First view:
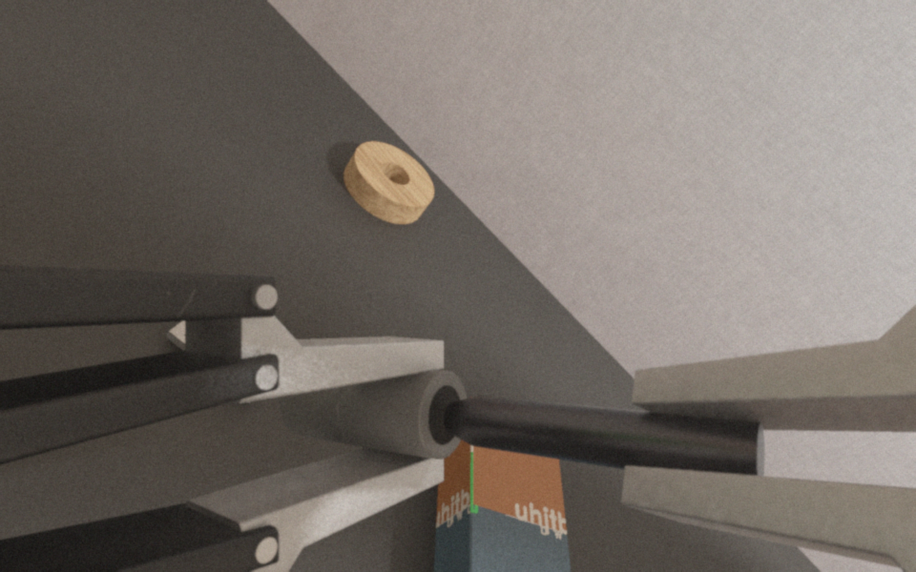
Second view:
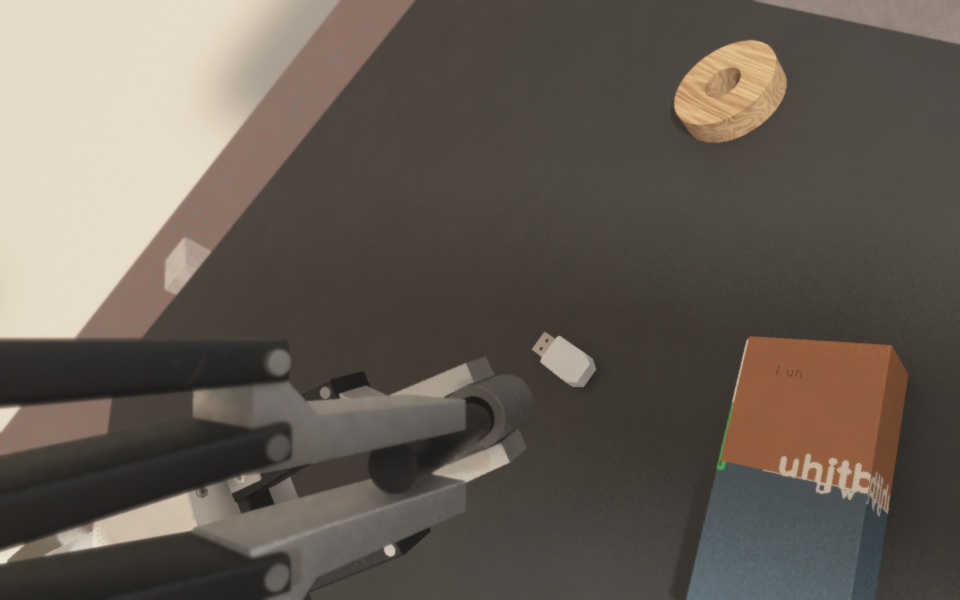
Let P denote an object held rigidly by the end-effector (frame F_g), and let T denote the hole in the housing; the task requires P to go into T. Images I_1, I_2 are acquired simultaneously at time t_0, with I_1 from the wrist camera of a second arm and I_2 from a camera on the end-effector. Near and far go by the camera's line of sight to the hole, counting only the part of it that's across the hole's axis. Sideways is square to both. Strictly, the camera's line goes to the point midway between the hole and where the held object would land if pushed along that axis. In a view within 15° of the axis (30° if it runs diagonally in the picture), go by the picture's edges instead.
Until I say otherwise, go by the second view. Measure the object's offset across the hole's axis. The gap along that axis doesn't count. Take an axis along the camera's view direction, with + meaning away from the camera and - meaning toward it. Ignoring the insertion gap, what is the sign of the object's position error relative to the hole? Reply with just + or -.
-

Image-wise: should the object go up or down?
Up

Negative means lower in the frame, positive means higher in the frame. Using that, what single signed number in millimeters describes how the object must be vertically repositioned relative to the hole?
+1 mm
